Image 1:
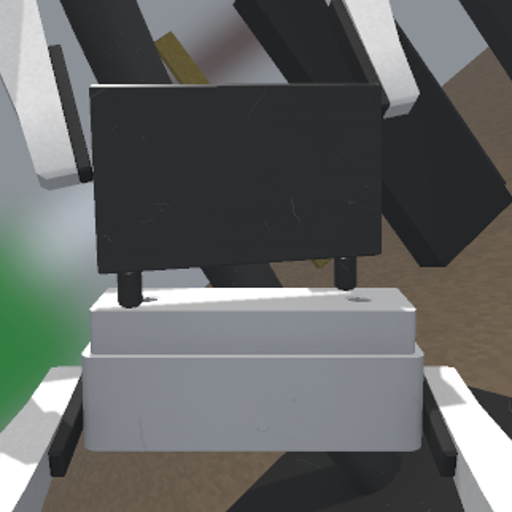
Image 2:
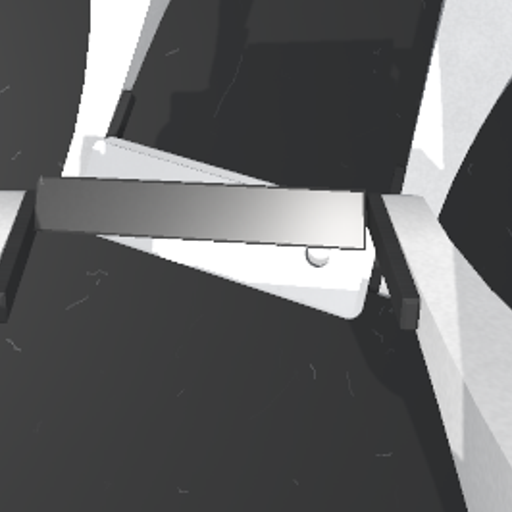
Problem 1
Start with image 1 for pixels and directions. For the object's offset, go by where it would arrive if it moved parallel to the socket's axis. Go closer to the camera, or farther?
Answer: Farther.
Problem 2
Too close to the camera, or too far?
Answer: Too close.
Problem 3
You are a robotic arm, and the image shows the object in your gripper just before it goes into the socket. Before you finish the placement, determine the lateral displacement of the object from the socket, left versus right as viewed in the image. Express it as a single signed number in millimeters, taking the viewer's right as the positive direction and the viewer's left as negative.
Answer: -1.9 mm
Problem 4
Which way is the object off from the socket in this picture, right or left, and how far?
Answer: Left, 1.9 mm
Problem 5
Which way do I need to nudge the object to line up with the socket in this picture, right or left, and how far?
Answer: Right, 1.9 mm
